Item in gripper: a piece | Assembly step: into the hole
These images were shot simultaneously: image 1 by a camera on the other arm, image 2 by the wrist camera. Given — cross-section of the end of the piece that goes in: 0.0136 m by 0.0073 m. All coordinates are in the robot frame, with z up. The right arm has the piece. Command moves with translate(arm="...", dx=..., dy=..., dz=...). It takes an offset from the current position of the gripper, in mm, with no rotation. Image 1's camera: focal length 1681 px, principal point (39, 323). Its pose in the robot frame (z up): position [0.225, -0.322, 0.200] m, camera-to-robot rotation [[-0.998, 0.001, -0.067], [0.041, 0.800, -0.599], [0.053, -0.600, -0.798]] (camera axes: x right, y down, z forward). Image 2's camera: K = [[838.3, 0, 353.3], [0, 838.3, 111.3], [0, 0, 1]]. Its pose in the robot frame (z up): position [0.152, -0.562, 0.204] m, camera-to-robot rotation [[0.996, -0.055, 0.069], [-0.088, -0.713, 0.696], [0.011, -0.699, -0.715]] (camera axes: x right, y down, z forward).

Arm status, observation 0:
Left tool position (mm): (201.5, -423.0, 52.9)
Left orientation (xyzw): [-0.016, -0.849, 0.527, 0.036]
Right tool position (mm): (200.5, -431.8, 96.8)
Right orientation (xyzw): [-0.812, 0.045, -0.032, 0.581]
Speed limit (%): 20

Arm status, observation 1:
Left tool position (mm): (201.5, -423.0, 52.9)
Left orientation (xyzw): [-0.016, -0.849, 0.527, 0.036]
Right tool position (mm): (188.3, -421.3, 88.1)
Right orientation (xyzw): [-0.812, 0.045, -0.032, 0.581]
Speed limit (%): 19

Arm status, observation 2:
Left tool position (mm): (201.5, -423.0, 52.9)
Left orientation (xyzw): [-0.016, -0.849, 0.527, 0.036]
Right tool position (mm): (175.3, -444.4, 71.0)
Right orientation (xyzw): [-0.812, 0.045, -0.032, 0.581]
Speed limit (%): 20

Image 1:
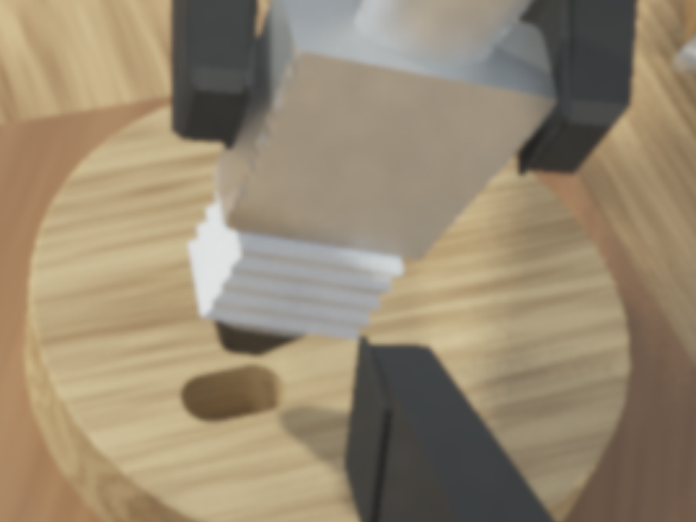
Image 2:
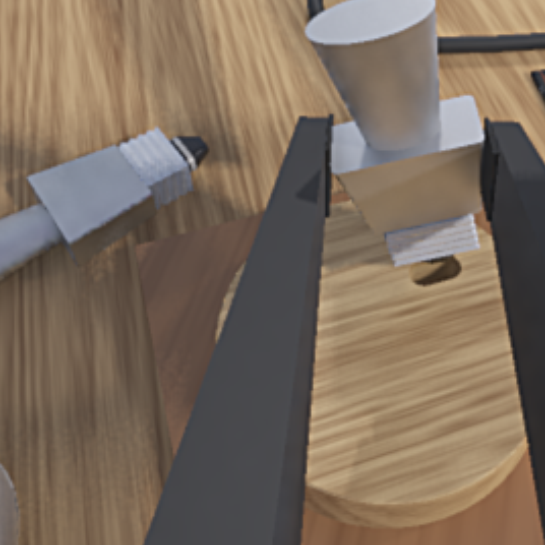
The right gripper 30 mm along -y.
translate(arm="right", dx=0.0, dy=-30.0, dz=0.0)
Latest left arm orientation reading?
[-0.016, -0.849, 0.527, 0.036]
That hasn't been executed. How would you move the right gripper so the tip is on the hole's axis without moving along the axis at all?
translate(arm="right", dx=0.1, dy=1.6, dz=0.0)
